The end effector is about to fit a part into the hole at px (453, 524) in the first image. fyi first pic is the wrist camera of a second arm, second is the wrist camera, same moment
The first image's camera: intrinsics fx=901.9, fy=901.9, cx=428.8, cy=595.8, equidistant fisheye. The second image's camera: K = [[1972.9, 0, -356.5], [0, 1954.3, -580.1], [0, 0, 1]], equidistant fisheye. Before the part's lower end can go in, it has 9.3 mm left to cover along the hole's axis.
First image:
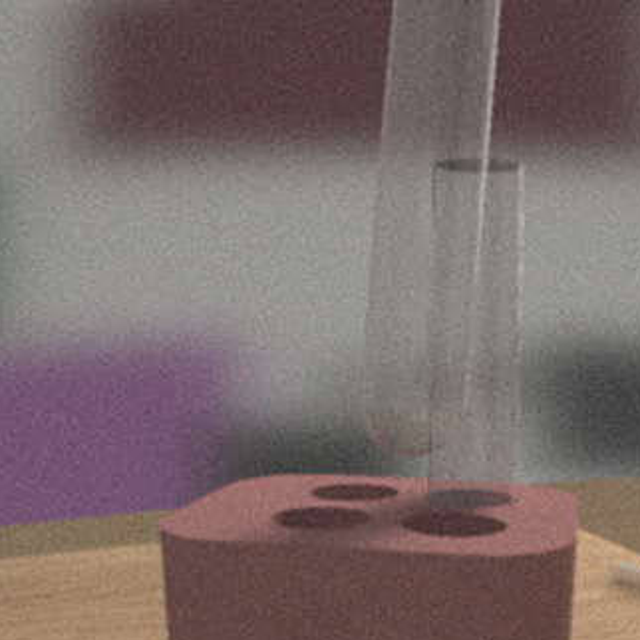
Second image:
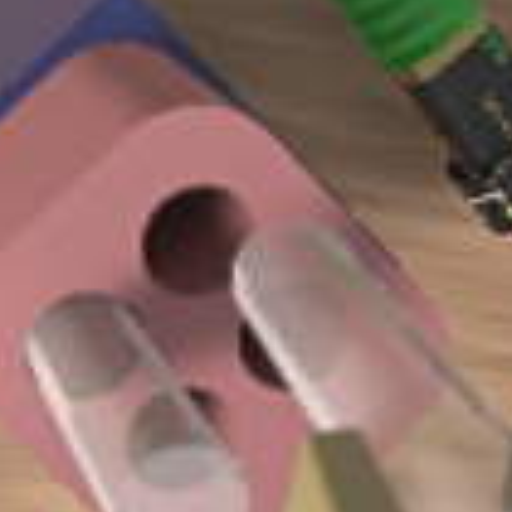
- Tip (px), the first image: (409, 454)
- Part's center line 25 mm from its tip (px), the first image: (426, 243)
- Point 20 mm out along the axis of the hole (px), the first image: (457, 362)
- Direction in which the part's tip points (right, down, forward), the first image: [-0.08, 0.96, 0.26]
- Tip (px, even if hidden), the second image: (280, 261)
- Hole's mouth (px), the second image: (198, 241)
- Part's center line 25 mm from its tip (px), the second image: (333, 330)
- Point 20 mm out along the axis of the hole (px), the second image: (246, 292)
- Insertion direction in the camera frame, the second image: [0.03, 0.14, 0.99]
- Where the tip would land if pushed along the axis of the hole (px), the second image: (256, 239)
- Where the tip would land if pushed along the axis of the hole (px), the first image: (408, 530)

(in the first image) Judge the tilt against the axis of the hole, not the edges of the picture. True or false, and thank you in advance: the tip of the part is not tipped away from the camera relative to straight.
True

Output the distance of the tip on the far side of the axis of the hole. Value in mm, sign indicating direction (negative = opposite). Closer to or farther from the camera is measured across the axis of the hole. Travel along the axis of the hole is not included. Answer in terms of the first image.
-4

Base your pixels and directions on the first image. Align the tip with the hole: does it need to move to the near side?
No

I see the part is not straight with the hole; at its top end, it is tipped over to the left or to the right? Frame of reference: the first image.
It is tipped to the right.

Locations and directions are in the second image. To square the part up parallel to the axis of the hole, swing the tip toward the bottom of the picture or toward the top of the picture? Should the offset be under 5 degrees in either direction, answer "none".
none

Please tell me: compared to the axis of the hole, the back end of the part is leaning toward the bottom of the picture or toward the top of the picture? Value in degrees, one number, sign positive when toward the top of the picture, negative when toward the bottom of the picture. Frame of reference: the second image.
+0.4
